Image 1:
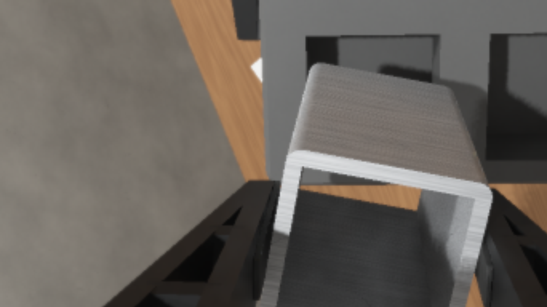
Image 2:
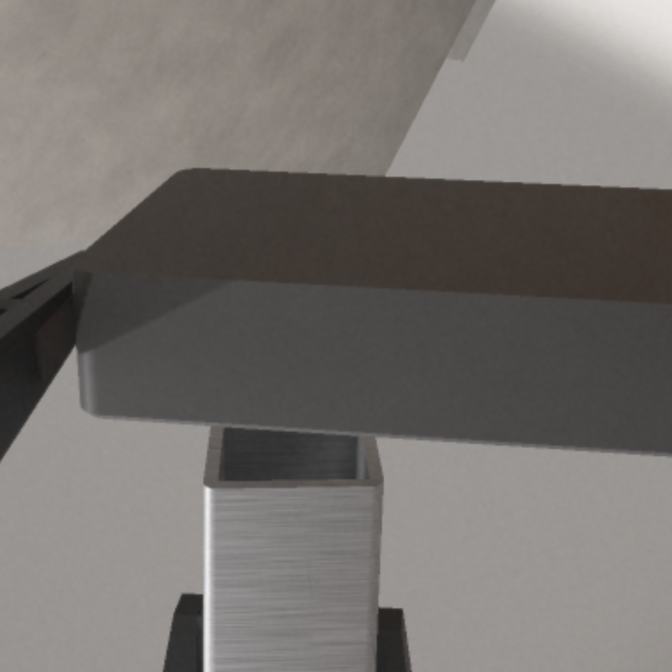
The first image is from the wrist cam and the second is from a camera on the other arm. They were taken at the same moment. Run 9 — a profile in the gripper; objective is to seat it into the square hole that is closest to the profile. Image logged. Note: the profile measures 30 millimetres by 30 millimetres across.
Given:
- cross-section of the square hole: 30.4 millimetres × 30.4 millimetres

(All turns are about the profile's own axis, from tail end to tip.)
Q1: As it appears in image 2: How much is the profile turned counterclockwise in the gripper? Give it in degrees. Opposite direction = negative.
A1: 9
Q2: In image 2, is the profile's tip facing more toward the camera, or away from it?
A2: toward
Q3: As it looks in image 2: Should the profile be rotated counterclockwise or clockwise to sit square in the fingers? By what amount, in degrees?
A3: 9° clockwise
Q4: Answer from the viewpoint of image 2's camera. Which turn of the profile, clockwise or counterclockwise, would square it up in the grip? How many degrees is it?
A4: 9° clockwise
